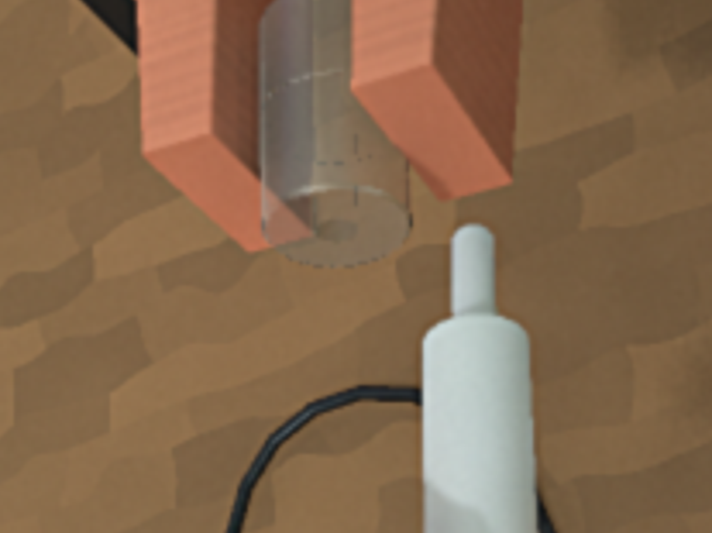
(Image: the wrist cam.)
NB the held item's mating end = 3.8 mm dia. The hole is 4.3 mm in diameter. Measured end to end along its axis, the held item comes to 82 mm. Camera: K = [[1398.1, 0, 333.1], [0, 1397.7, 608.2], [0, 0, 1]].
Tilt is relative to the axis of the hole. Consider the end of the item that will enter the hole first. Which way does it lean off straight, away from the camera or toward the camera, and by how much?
Away from the camera, 7°
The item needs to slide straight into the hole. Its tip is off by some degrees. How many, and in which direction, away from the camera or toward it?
7 degrees, away from the camera.
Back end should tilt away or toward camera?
away
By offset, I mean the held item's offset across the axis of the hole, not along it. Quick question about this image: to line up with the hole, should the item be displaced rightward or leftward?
It should be displaced leftward.
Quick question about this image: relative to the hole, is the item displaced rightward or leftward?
It's displaced rightward.
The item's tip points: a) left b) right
b
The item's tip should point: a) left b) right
a
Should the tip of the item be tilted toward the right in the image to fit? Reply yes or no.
no
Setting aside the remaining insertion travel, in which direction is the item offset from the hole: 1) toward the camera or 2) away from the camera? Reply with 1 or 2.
1
